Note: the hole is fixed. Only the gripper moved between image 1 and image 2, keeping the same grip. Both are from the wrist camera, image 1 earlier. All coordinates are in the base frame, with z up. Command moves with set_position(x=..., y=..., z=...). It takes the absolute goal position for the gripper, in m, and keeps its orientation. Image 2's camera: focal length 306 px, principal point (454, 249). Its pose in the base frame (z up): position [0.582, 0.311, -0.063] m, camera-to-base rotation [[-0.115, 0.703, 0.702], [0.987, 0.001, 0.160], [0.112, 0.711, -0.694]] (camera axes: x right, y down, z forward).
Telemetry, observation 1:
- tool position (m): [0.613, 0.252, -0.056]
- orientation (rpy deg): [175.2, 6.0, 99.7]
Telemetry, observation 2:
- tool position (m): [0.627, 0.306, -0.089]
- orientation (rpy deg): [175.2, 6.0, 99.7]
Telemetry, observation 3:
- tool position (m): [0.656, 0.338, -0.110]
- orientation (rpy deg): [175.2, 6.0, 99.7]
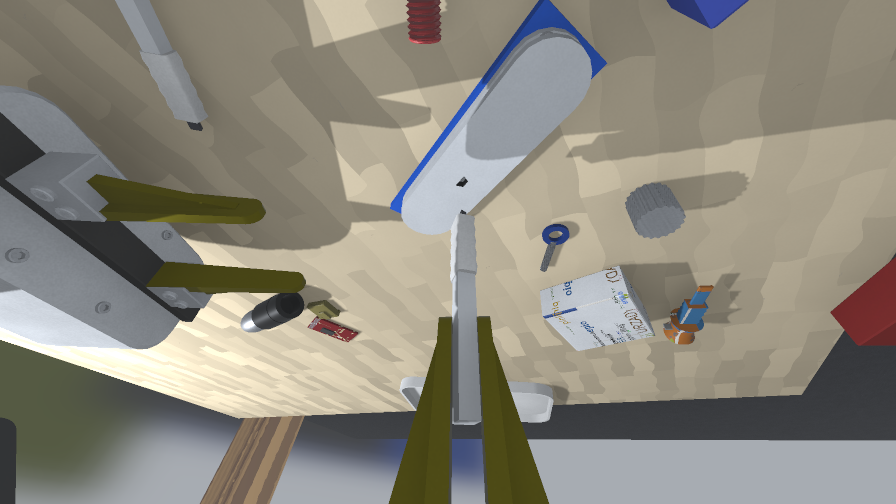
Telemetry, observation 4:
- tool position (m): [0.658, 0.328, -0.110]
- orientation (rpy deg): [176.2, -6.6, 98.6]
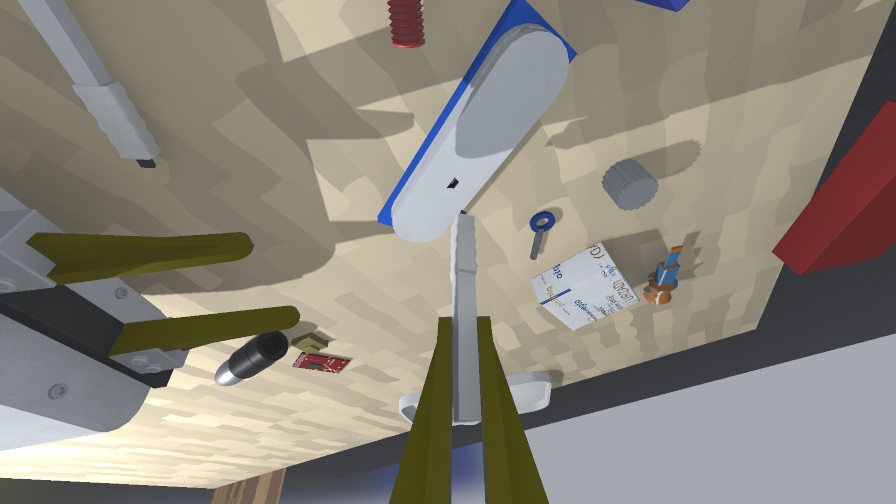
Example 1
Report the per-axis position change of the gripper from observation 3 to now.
[0.002, -0.010, 0.000]
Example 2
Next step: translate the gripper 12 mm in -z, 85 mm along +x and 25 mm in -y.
set_position(x=0.743, y=0.303, z=-0.122)
